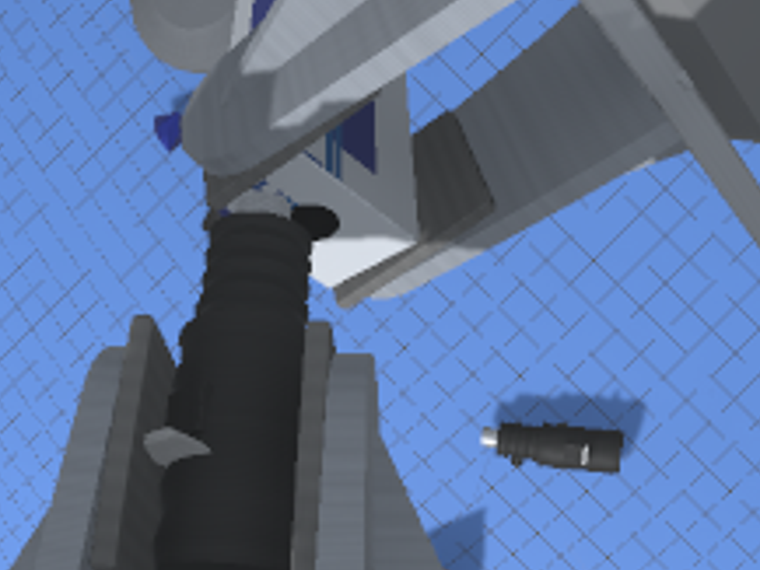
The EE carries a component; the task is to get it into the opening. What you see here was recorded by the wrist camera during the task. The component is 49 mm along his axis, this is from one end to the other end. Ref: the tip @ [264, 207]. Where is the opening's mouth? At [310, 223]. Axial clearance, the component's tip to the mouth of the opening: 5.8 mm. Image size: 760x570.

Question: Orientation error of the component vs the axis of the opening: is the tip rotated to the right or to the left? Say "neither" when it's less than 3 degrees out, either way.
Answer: neither
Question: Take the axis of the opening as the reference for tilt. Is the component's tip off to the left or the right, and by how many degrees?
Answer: The right, 2°
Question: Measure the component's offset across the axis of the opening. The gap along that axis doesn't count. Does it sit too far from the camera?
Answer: No.
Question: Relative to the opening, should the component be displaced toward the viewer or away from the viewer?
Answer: Away from the viewer
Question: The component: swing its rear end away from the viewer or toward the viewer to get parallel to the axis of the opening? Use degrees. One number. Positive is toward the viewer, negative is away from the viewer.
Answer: 4
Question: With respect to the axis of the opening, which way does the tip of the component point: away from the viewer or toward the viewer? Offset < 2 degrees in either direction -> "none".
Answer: Toward
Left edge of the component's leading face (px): [236, 204]
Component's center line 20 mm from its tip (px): [250, 342]
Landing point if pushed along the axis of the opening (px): [266, 174]
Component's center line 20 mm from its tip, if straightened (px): [256, 336]
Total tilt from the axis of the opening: 4 degrees
